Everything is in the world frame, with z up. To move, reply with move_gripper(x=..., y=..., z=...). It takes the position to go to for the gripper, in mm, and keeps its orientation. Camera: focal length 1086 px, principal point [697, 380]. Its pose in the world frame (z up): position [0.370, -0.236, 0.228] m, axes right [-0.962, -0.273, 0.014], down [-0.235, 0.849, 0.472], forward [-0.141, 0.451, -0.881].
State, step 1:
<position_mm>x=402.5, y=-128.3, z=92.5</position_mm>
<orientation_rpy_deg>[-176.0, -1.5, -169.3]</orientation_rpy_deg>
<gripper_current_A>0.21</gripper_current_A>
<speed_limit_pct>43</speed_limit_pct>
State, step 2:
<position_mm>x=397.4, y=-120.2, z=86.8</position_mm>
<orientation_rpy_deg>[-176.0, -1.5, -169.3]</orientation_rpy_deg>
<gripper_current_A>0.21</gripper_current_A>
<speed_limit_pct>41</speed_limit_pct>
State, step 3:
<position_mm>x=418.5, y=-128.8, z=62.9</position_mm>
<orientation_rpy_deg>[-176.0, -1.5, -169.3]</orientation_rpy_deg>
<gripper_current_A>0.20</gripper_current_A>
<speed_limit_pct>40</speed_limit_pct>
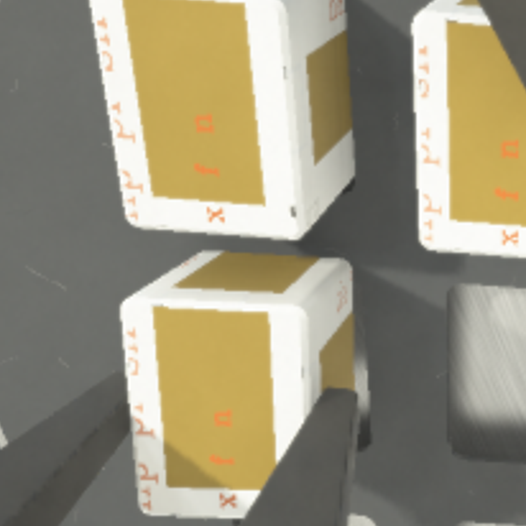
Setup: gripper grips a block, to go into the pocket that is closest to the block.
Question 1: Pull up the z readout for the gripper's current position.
62.9 mm

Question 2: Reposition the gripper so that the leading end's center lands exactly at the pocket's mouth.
move_gripper(x=417.5, y=-123.8, z=59.0)
